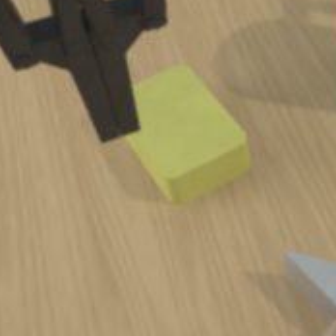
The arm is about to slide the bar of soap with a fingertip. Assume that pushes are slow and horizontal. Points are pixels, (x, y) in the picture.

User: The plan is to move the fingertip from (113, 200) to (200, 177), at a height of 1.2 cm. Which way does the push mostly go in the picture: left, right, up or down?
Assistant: right

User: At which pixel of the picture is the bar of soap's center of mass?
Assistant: (180, 131)

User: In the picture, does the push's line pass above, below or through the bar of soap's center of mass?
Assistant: Below it

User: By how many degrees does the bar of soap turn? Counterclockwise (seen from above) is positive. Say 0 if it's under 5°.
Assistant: 27
